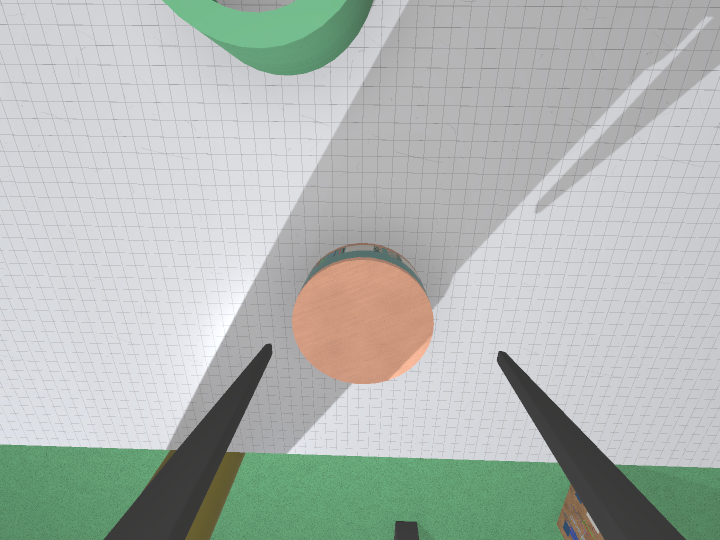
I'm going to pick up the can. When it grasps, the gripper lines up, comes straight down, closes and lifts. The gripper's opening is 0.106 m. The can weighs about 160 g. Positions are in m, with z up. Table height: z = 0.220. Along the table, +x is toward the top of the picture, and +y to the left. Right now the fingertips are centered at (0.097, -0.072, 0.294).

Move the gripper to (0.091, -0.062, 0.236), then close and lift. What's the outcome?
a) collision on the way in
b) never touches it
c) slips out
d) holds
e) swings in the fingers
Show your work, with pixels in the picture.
Open fingertips: (283, 304) and (445, 309)
Their height above the table: 0.016 m
Way in: clear.
The fingers overlap it by 0.019 m from their tips.
Width at the pads: 0.084 m
Once gripped, the pads press on it head-on.
Weight: about 160 g
Center of mass: (362, 313), 0.004 m horizontally from the middle of where it's gripped
The pads can hold that.
Answer: d
